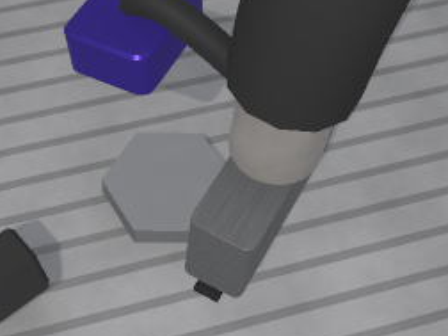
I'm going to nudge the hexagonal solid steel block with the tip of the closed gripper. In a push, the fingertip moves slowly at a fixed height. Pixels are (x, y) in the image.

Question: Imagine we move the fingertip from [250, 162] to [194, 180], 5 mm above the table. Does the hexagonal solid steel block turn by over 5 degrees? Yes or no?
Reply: No

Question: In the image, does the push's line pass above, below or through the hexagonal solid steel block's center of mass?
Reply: Through it

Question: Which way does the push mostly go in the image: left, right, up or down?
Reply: left
